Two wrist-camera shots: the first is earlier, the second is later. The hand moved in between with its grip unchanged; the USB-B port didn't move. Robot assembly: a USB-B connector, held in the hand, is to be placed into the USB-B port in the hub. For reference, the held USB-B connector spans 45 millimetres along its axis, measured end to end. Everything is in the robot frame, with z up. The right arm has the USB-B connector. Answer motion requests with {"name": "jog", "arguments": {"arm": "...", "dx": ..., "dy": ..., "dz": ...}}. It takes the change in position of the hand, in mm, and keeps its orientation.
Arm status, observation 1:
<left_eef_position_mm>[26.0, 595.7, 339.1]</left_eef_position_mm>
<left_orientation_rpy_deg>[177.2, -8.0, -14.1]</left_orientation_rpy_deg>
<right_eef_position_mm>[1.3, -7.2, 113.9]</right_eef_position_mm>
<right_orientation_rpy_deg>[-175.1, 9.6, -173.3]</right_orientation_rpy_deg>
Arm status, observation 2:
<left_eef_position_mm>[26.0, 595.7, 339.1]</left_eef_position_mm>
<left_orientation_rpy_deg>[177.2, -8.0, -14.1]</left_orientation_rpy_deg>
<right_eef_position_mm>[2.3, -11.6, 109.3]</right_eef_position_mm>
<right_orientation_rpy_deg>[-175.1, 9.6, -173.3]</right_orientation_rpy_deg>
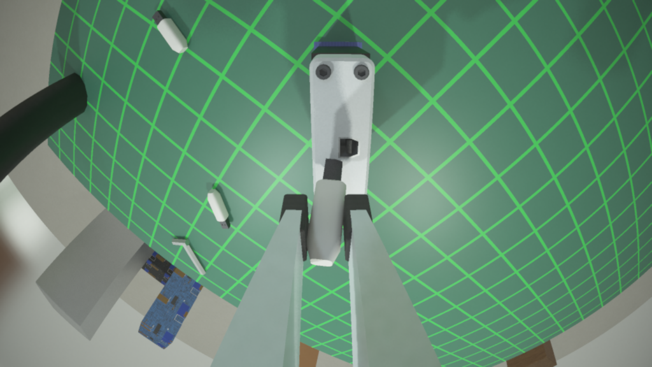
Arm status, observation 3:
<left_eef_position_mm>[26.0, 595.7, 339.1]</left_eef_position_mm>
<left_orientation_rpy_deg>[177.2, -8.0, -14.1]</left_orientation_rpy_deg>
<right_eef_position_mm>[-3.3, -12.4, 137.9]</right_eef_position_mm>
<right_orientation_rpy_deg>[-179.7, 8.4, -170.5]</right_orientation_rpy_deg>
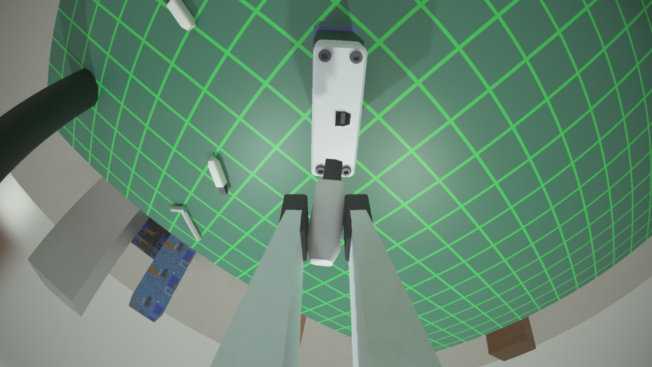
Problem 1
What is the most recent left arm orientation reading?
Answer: [177.2, -8.0, -14.1]

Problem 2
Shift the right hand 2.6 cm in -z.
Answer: {"name": "jog", "arguments": {"arm": "right", "dx": 0.0, "dy": 0.0, "dz": -26.0}}

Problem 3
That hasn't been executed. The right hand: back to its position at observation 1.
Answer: {"name": "jog", "arguments": {"arm": "right", "dx": 4.6, "dy": 5.2, "dz": -24.0}}
